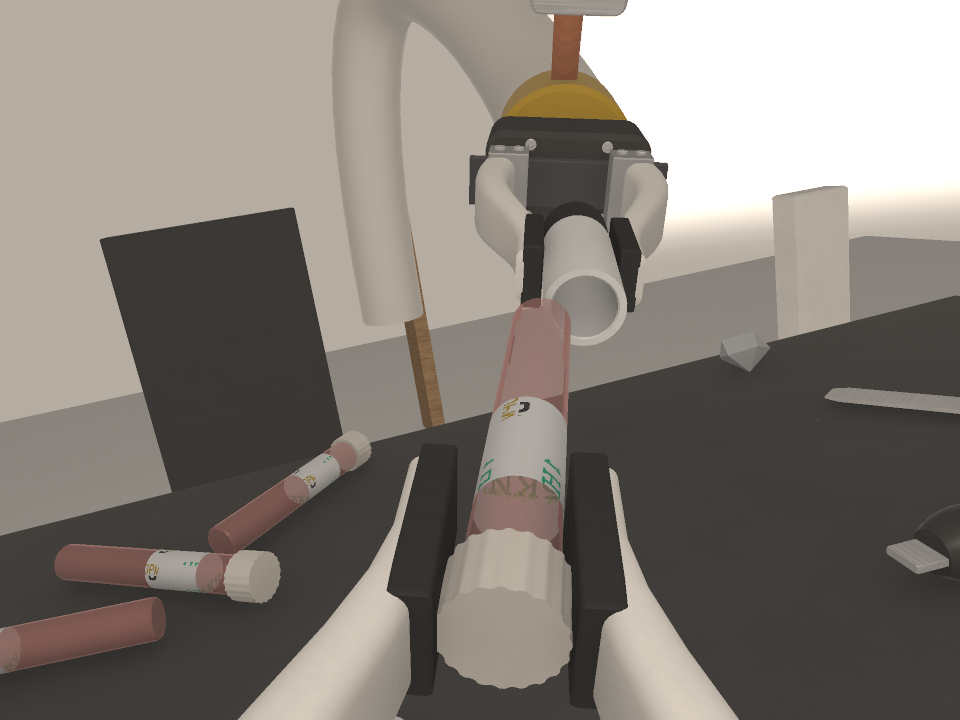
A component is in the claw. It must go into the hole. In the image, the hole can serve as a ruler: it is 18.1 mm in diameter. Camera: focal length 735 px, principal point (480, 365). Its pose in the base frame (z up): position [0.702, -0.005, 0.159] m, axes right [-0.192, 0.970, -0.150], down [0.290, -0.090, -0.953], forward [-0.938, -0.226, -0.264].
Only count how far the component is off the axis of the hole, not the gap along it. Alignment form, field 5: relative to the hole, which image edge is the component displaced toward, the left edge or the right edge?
Left edge
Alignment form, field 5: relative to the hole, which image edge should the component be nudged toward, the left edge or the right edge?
Right edge
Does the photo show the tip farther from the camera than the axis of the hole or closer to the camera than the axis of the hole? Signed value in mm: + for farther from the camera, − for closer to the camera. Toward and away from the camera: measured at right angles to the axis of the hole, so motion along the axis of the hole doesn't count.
3.3
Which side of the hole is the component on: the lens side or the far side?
the far side
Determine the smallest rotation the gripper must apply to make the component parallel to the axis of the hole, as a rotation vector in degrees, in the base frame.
[1, 1, 3]
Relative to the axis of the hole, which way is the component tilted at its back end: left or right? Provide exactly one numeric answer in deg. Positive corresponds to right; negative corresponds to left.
-3
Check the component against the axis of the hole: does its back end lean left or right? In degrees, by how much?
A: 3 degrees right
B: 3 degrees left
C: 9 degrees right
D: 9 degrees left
B
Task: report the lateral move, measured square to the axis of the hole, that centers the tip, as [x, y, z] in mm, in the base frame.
[-0.6, 12.3, 2.7]
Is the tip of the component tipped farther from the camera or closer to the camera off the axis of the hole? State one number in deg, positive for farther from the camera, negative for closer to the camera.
0
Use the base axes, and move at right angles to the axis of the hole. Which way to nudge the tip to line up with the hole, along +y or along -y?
+y
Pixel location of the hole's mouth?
(584, 308)
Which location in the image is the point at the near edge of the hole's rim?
(583, 277)
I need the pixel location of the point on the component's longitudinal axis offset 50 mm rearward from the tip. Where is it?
(529, 417)
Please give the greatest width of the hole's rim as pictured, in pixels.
66 px
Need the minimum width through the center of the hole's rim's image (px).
60 px
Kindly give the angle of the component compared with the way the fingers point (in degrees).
3 degrees
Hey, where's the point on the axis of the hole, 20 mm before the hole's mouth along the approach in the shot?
(589, 339)
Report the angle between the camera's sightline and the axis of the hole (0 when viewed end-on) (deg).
23 degrees
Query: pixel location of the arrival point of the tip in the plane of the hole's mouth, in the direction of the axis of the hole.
(541, 322)
